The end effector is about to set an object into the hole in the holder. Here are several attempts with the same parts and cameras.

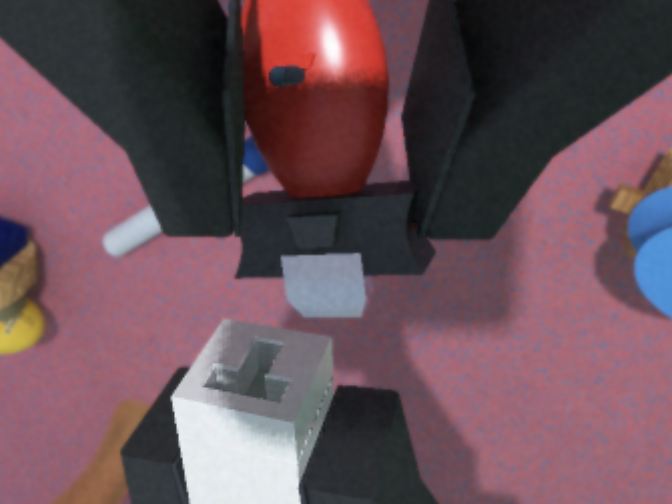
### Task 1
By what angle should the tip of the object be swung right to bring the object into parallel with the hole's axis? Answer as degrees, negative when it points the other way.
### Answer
-3.5
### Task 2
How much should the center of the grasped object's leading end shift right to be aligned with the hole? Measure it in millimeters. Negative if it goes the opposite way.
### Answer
-12.7
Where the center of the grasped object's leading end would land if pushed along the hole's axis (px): (342,364)
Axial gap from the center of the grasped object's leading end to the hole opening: 9.9 mm

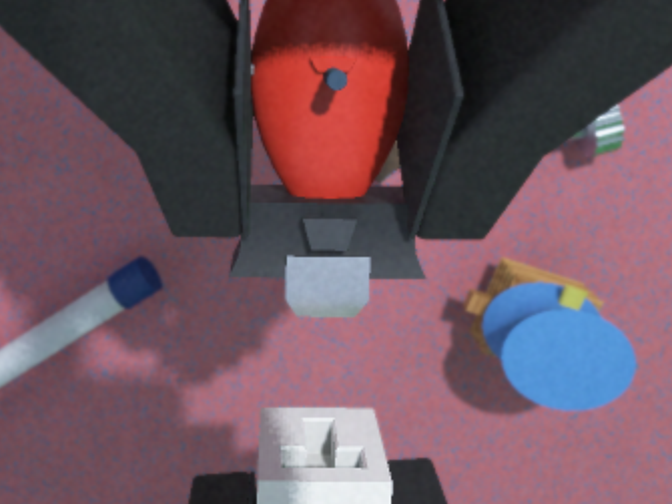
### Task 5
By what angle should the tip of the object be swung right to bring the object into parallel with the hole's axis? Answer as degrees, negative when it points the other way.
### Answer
0.0
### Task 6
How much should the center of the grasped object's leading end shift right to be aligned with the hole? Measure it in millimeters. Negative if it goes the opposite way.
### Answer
0.0
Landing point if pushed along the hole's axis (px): (320,441)
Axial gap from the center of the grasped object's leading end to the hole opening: 21.2 mm

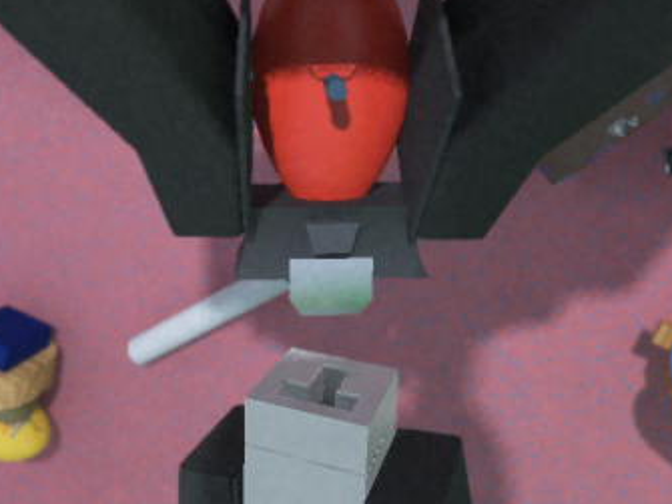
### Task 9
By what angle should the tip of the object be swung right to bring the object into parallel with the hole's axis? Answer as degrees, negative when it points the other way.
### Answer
-1.4
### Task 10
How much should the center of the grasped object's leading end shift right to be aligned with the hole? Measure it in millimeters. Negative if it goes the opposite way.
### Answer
0.0
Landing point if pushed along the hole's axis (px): (324,390)
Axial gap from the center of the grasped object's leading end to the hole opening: 13.7 mm

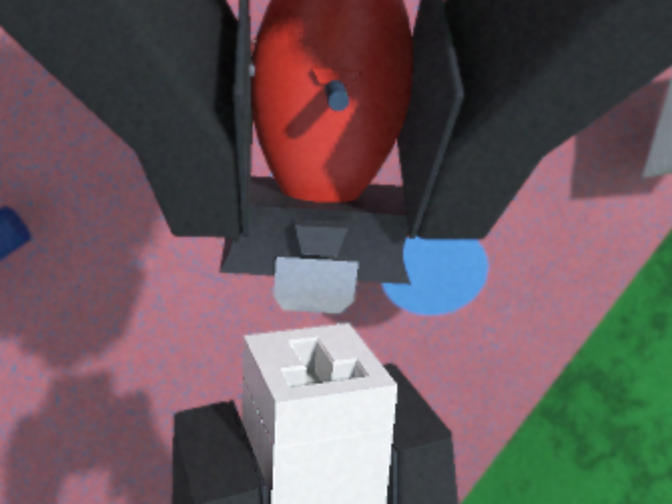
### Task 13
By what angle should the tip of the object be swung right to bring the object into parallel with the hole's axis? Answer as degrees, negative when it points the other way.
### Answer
2.1
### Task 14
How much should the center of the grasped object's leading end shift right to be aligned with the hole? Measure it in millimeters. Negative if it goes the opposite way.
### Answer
1.4
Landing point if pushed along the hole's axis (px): (306,362)
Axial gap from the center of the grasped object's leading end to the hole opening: 10.8 mm

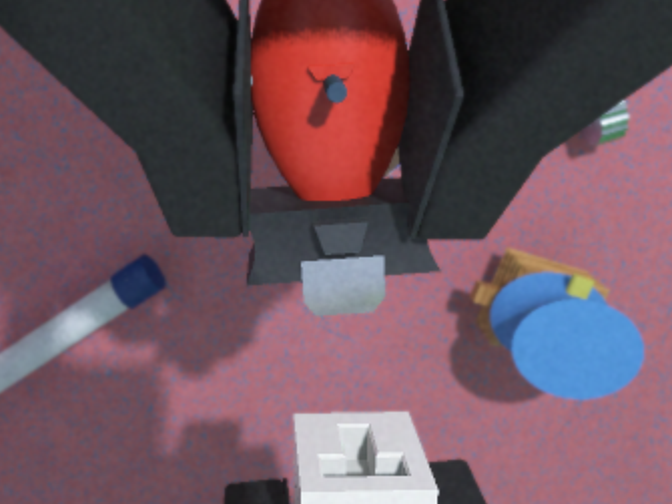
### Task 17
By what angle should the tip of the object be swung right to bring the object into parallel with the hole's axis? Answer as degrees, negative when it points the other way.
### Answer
-3.7
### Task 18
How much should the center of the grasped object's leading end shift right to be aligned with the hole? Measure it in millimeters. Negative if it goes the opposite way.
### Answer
2.9
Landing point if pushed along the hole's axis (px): (339,432)
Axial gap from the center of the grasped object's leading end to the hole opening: 21.0 mm

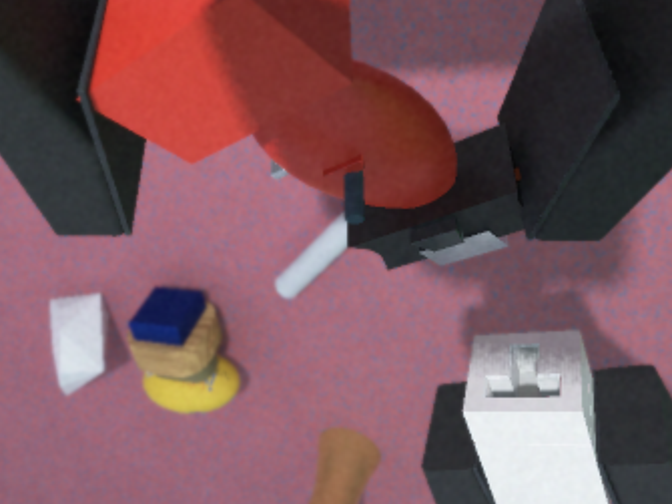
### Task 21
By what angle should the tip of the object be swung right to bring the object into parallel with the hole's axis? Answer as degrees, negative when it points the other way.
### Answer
-20.2
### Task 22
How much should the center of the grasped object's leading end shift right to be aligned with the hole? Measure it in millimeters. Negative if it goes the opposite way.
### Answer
0.2
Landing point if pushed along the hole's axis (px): (521,369)
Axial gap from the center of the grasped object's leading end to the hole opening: 28.1 mm

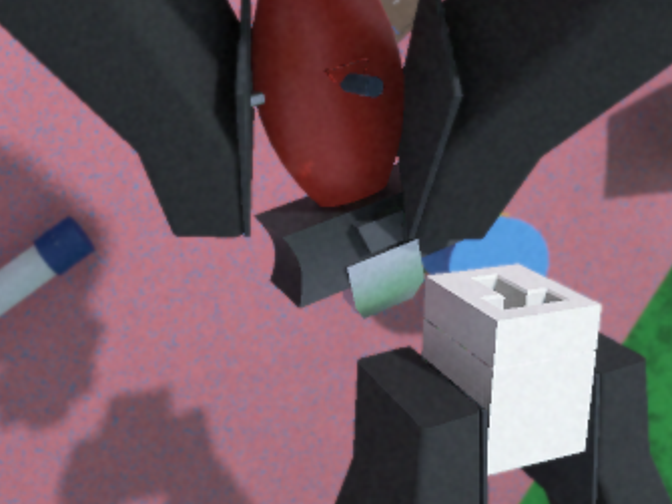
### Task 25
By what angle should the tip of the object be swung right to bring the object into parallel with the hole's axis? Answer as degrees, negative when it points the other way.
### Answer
-11.4
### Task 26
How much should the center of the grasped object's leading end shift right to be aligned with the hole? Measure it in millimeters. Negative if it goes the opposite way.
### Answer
19.1
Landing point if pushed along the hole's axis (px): (374,305)
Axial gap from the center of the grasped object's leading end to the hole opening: 1.2 mm
